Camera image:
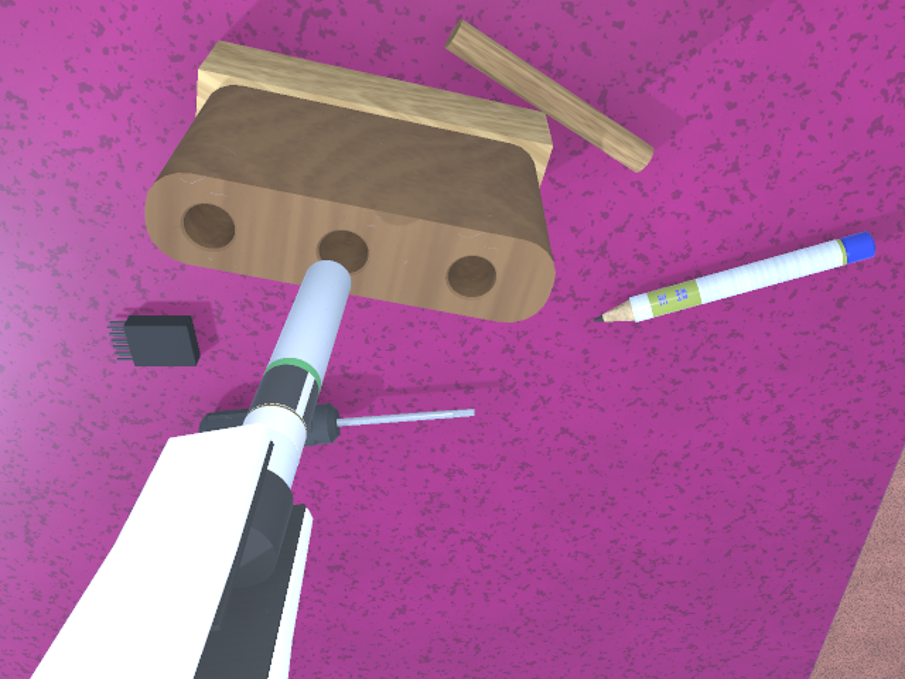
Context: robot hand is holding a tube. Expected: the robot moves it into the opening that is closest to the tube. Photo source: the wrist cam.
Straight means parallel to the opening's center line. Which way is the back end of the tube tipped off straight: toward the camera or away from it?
The back end is tipped toward the camera.

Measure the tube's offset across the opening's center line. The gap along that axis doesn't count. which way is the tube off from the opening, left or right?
left

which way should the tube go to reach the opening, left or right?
right

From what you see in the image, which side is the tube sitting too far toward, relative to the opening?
The left

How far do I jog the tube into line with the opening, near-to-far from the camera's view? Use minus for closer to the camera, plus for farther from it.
-1 mm

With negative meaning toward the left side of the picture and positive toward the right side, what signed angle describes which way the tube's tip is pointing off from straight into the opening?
+3°
